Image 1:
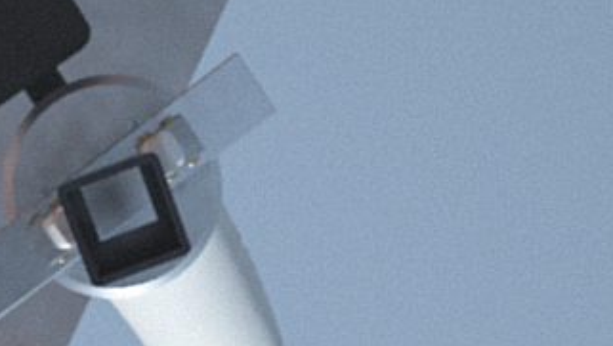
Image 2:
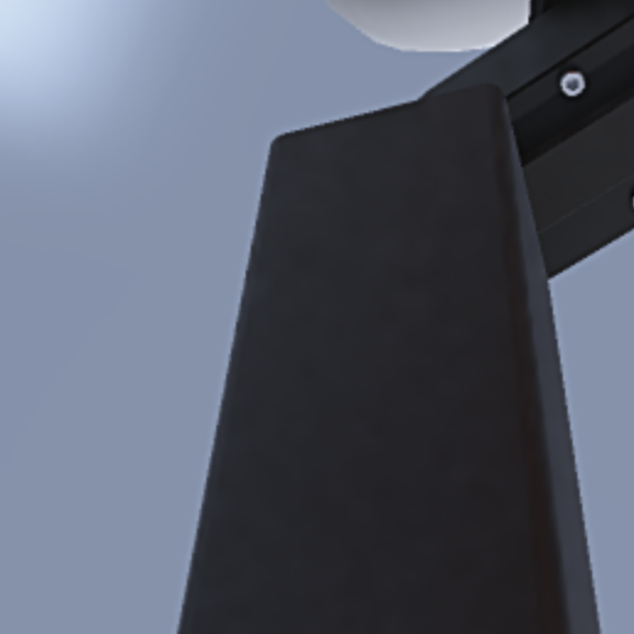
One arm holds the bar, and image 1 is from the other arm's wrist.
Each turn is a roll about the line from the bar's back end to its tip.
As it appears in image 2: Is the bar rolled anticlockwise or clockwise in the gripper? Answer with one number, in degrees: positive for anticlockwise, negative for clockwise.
16
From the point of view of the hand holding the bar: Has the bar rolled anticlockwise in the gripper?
Yes
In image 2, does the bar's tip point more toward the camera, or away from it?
Away
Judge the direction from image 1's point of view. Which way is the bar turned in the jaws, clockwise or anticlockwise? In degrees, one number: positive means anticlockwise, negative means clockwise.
-16
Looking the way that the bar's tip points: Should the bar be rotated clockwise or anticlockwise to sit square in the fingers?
Clockwise
